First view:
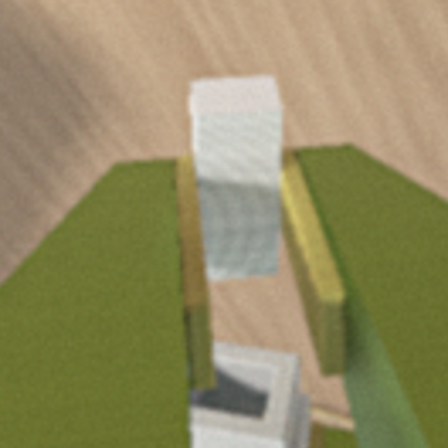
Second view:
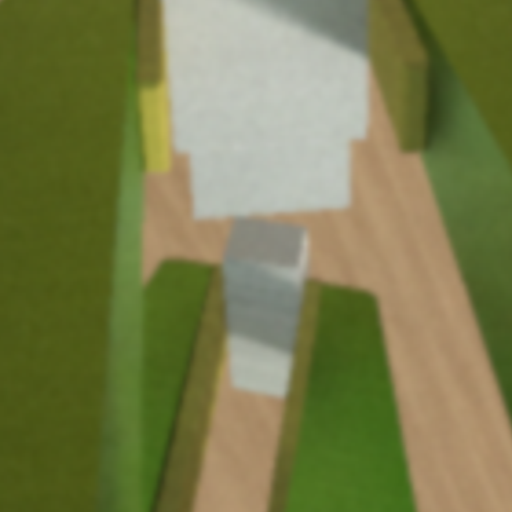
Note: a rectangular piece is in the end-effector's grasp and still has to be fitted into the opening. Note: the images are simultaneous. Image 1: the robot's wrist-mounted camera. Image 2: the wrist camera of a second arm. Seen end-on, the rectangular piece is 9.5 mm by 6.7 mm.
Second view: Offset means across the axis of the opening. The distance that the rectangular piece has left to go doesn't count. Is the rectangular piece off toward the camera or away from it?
away

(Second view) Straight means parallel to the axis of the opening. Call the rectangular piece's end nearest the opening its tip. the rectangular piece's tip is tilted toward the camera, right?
yes

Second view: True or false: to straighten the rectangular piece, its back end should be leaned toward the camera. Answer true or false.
true
